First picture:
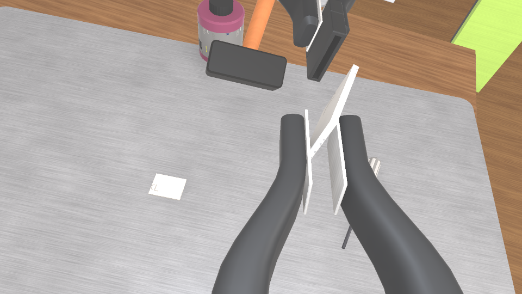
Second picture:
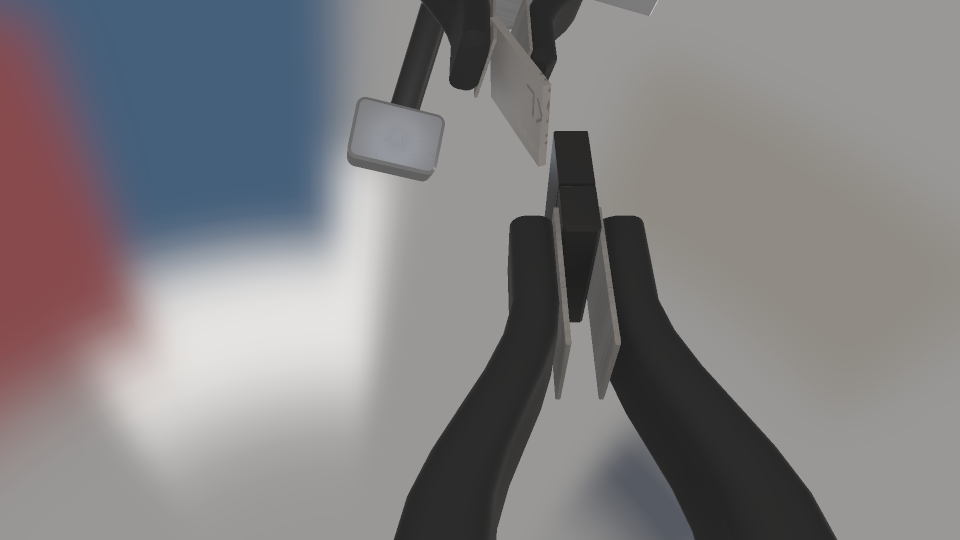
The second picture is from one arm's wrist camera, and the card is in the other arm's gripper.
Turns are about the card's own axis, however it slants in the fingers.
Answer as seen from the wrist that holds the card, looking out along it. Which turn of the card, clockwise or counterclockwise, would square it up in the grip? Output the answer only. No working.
counterclockwise
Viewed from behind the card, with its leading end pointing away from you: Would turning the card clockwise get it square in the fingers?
no
